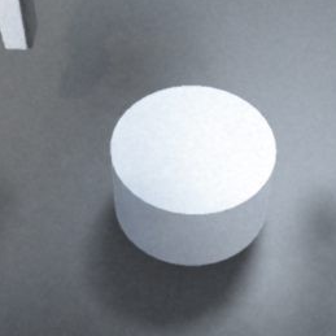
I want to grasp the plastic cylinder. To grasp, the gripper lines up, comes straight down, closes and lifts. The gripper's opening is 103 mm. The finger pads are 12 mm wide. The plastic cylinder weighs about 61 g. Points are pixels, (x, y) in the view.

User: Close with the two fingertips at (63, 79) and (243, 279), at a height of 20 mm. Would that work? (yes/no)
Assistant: yes
